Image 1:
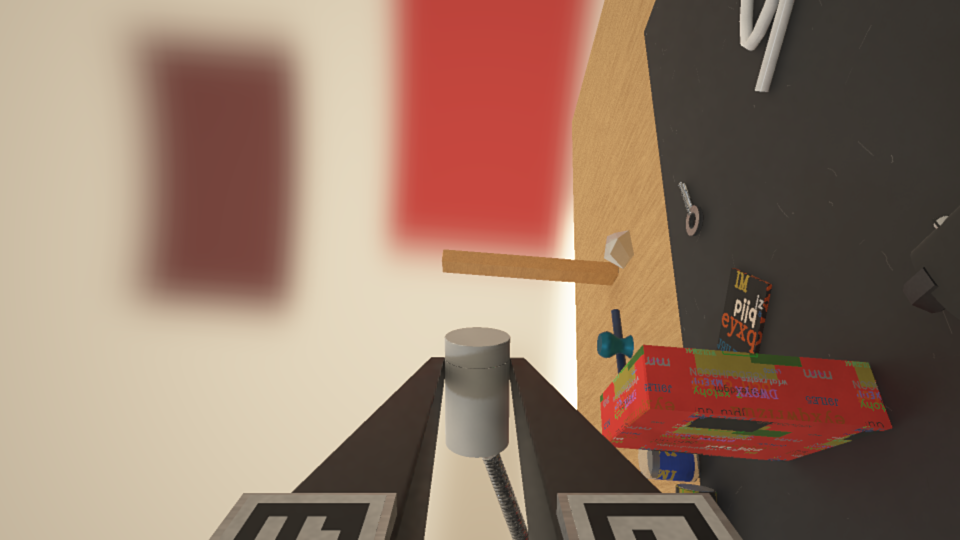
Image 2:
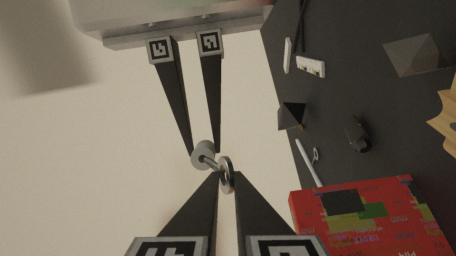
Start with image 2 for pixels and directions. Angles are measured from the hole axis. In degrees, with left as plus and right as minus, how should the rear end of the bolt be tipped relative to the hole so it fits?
+18°
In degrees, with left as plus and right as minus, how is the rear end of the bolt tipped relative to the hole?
-18°
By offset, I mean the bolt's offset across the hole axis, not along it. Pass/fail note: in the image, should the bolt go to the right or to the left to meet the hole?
To the left
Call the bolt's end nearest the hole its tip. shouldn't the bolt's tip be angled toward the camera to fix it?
yes
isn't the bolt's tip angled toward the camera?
no
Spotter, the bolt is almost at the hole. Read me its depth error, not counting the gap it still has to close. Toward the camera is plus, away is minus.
+2 mm
